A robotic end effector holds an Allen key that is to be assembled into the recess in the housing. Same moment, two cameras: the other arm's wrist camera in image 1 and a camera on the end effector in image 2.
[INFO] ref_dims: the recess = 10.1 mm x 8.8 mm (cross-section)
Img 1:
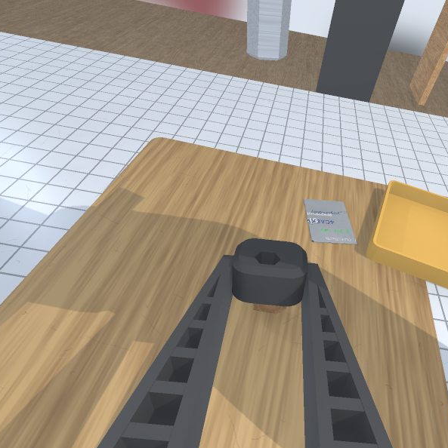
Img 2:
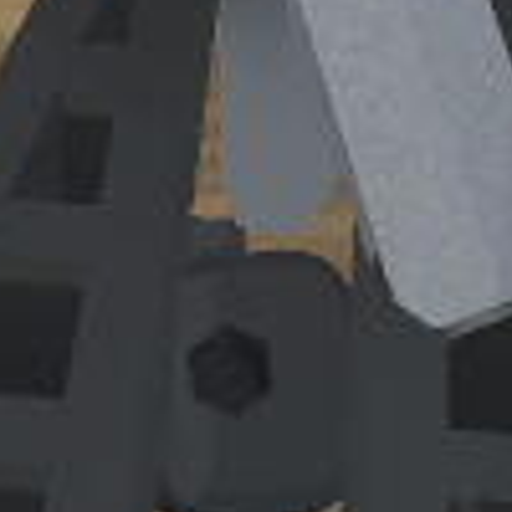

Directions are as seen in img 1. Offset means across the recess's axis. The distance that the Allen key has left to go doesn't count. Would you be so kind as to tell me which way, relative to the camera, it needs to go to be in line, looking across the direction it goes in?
Away from the camera
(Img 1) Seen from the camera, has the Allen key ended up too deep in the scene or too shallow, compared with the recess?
Too shallow
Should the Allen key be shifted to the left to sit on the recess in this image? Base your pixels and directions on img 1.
No
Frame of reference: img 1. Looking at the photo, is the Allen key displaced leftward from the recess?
Yes
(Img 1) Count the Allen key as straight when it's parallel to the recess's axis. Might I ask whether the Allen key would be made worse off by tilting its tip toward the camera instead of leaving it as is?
No
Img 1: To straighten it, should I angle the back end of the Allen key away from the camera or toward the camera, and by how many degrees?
Away from the camera, 10 degrees
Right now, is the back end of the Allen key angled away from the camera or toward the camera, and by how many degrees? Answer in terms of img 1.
Toward the camera, 10 degrees
